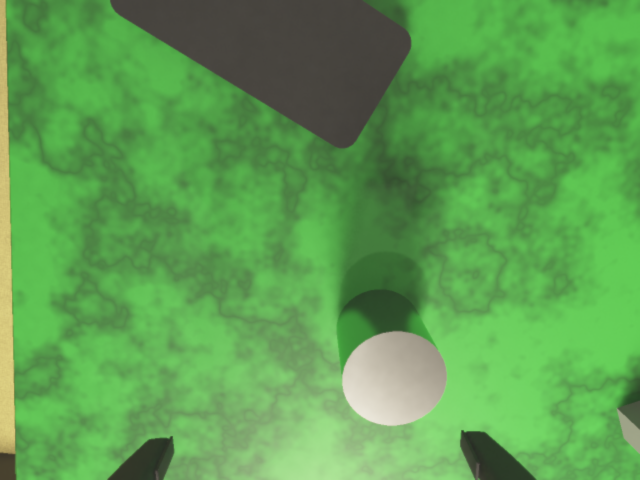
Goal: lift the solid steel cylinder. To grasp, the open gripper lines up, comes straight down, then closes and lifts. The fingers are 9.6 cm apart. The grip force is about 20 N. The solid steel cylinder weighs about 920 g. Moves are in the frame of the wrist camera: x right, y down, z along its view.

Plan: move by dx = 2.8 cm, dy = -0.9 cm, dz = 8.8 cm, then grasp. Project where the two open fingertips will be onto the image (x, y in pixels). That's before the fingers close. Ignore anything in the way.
[279, 353] and [462, 350]

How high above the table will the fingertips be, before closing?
3.8 cm

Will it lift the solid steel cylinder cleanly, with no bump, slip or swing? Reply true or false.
true
